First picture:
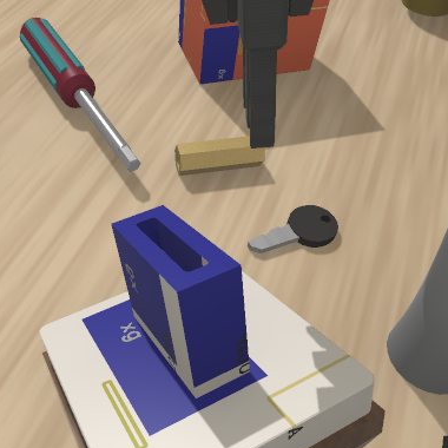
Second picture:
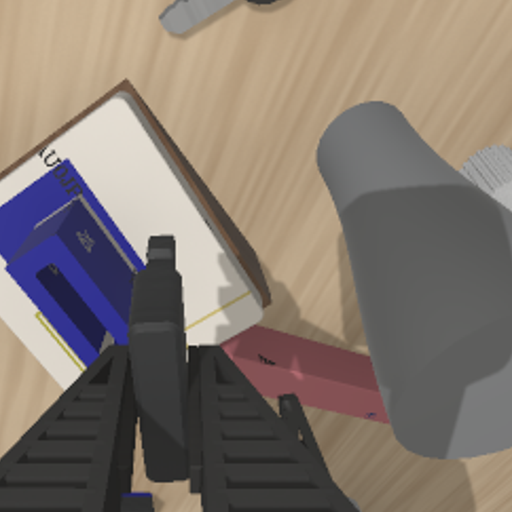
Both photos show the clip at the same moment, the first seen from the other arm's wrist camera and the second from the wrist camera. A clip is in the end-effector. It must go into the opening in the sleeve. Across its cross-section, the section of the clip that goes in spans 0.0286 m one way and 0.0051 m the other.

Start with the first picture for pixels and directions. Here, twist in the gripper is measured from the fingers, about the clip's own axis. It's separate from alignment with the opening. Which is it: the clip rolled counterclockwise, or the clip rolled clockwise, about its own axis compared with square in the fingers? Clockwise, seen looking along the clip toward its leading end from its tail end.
Counterclockwise
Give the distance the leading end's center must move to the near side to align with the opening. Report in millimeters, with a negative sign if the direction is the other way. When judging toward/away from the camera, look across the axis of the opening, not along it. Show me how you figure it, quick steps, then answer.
The first picture: leading end at (257, 123), opening at (168, 242)
The second picture: leading end at (166, 294), opening at (81, 315)
Let g be the gap along the axis, d the offset away from the first picture's camera, and s the offset to the right in the first picture
s ≈ 24.1 mm
In the first picture it looks 23.7 mm out along the axis: 0.87 g + 0.49 d - 0.06 s = 23.7
In the second picture it looks -10.9 mm out along the axis: 0.46 g - 0.77 d - 0.44 s = -10.9
Solving: g = 21.5 mm, d = 13.2 mm
=> 13.2
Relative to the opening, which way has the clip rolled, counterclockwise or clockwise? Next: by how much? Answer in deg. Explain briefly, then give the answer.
Across its leading end, its midline runs from (246, 124) to (268, 122)
Matched to the opening, that would run from (248, 126) to (266, 120)
So it's rolled about 30° clockwise
=> Clockwise, 30 deg
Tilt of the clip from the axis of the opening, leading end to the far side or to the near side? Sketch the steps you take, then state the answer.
If it were straight, the clip would be seen about 72° from end-on
It's seen about 67° from end-on
Its tail end leans 72 - 67 = 5° to the near side, so its leading end points to the far side
=> Far side
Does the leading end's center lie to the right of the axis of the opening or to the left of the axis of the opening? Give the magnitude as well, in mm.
Right, 24.1 mm
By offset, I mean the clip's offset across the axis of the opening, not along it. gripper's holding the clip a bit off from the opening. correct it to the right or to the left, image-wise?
to the left
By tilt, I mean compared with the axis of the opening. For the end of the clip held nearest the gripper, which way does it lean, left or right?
right
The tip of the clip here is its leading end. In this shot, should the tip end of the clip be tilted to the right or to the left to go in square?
It should be tilted to the right.
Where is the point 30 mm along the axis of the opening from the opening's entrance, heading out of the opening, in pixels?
(147, 119)
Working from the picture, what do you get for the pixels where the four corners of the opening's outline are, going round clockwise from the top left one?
(134, 224), (154, 216), (209, 263), (186, 273)
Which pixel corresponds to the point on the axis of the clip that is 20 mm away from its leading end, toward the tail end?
(258, 31)
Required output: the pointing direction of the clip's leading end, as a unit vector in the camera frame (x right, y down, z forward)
[0.12, 0.75, 0.65]
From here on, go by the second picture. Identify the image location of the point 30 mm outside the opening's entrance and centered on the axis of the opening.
(56, 377)
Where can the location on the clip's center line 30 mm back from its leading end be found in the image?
(163, 378)
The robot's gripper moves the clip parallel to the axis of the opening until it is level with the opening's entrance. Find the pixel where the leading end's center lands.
(173, 257)
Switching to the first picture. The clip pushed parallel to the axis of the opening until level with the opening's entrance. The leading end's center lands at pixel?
(261, 205)
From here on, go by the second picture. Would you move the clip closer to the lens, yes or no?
No
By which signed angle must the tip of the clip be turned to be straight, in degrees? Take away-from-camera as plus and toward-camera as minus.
+4°
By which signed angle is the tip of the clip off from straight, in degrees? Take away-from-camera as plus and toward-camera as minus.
-4°
